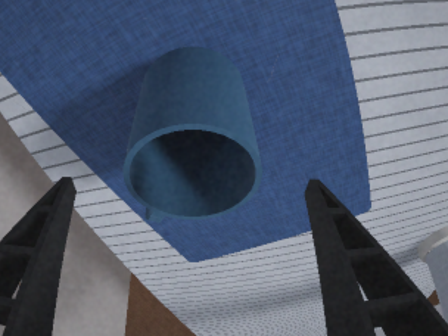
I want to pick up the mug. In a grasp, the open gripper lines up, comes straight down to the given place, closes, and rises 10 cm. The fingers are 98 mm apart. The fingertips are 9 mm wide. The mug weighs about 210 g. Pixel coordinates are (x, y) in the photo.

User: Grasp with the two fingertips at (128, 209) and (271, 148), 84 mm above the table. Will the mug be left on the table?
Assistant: No.
